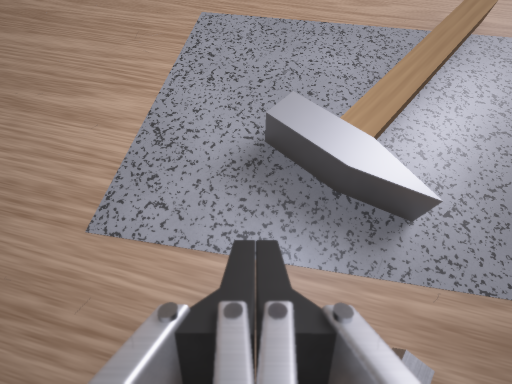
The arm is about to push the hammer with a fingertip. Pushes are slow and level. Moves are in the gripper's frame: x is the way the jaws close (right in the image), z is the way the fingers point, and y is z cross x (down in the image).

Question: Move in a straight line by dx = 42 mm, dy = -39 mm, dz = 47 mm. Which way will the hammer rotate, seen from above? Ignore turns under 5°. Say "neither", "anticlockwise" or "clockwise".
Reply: neither
